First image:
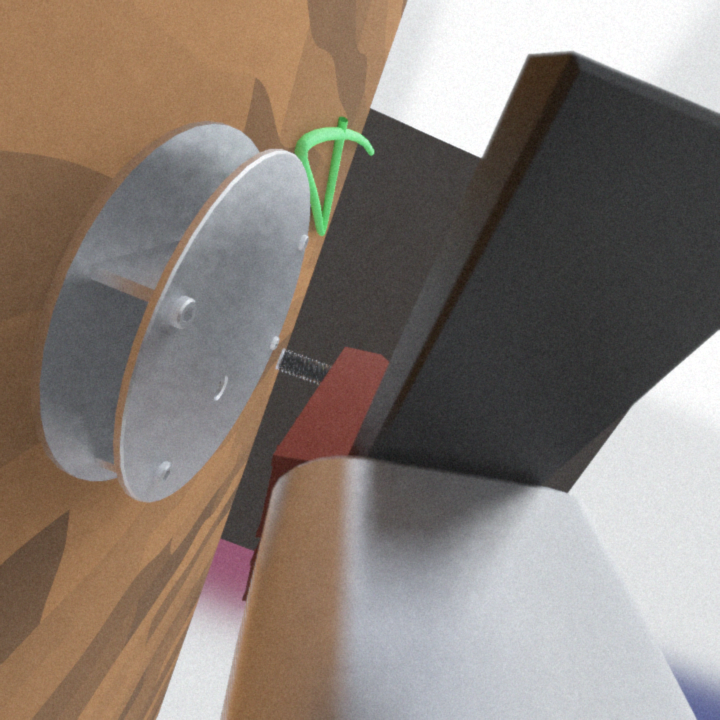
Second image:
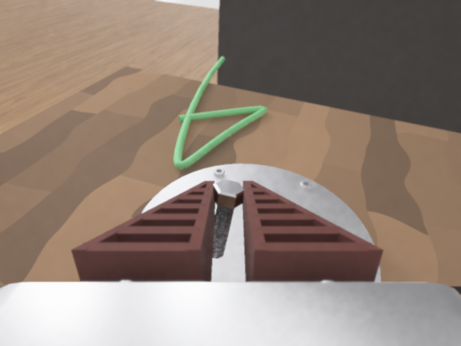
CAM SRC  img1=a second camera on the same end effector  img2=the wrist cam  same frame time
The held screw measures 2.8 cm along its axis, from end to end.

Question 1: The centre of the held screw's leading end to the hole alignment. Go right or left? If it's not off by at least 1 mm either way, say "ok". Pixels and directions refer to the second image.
right

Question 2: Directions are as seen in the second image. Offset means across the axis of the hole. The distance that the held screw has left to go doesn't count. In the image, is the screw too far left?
Yes

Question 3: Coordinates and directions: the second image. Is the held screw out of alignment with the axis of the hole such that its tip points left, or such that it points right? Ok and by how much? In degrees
5° left

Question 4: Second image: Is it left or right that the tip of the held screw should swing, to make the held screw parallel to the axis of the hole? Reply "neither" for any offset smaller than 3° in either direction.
right

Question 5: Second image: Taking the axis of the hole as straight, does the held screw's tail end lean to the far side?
yes

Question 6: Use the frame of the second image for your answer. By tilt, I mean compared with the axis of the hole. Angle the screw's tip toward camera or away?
away

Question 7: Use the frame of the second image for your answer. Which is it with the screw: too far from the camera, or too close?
Too close to the camera, 16.3 mm.

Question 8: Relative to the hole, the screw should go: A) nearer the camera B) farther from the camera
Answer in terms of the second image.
B

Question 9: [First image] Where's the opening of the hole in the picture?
(221, 388)

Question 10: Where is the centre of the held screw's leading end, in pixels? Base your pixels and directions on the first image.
(279, 358)

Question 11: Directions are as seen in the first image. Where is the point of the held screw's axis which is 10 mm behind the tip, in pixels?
(316, 372)

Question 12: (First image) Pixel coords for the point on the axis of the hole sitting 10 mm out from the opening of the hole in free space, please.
(249, 399)

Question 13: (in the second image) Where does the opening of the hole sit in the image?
(289, 262)

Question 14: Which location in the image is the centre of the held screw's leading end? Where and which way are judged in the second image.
(215, 253)

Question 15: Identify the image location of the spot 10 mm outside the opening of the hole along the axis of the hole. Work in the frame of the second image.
(293, 247)

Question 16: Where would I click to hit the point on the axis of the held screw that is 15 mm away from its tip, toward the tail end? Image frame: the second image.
(222, 219)

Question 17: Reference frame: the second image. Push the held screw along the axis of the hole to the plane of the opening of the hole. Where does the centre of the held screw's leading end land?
(214, 281)

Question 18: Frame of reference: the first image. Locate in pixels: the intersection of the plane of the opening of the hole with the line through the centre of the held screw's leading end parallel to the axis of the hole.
(210, 330)
